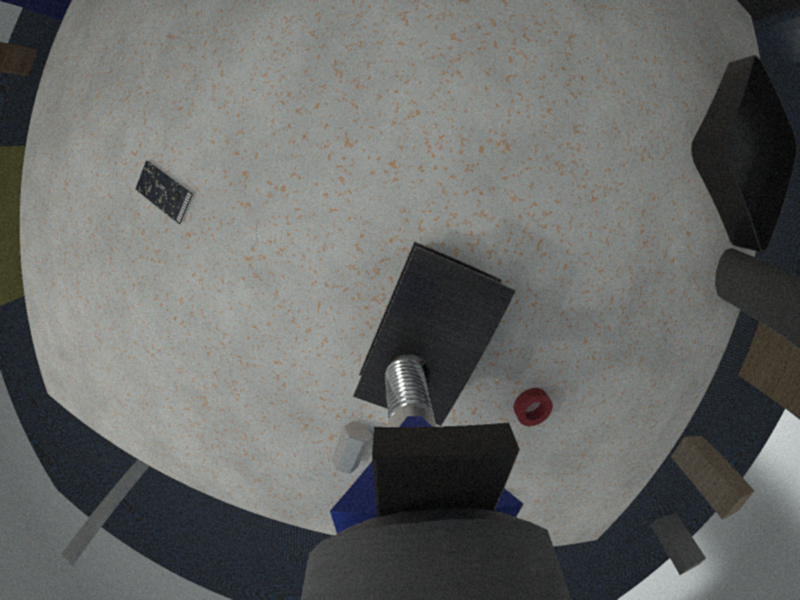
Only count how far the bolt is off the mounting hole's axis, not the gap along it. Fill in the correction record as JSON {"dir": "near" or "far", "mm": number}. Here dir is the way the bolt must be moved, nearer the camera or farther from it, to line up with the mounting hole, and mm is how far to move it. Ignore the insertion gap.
{"dir": "far", "mm": 1.7}
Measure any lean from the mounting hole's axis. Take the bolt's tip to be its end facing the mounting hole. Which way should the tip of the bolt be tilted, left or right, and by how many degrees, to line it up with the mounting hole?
Right, 5 degrees
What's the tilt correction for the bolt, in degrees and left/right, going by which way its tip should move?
5° right
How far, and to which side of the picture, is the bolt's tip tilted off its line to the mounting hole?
5° to the left
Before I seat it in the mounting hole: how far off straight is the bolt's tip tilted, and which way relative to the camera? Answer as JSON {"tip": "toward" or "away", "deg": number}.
{"tip": "toward", "deg": 5}
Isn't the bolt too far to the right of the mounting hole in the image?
No
